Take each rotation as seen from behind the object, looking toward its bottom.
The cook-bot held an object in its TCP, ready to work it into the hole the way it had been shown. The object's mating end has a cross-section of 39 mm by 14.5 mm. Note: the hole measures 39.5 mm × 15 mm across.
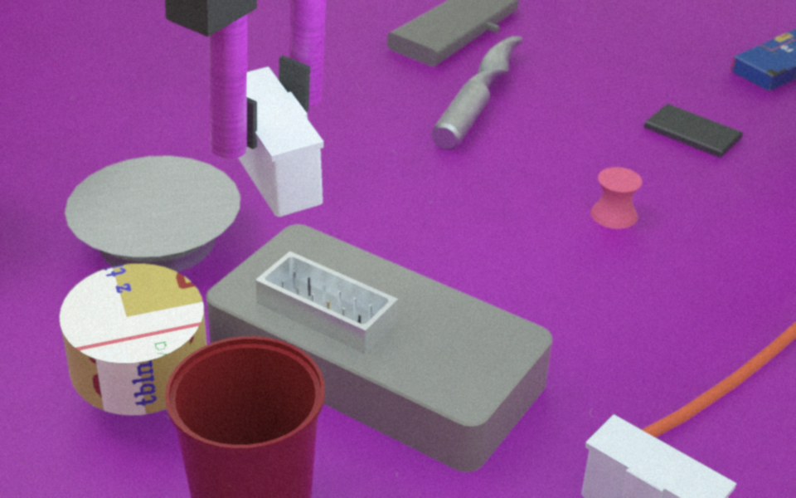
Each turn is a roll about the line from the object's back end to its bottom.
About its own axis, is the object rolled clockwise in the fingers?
yes
